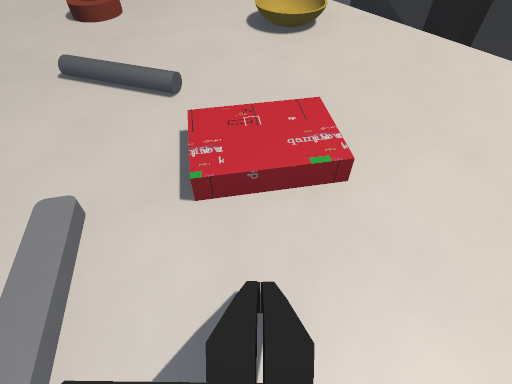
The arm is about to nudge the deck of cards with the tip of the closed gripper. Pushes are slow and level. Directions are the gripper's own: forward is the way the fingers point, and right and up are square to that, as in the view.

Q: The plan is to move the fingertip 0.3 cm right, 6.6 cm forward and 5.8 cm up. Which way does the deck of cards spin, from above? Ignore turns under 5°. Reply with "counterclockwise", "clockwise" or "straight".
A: straight
